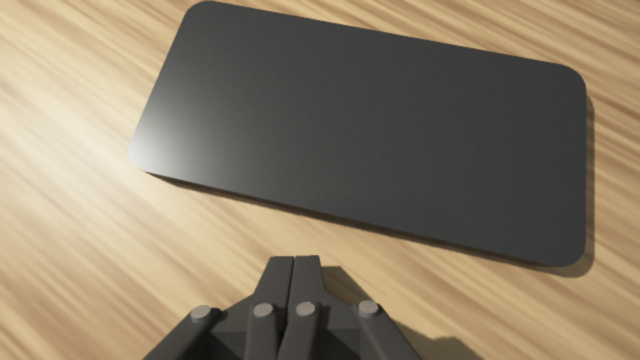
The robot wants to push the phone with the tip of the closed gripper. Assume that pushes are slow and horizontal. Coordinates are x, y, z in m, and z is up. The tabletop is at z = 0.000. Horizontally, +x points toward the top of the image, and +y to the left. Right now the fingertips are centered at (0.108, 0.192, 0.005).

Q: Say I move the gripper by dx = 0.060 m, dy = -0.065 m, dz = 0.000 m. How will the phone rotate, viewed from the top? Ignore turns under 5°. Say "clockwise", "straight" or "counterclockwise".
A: counterclockwise

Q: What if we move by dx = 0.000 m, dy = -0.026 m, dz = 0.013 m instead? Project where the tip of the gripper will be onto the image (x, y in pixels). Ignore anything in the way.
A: (378, 270)

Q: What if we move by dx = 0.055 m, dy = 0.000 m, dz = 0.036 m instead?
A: (287, 62)
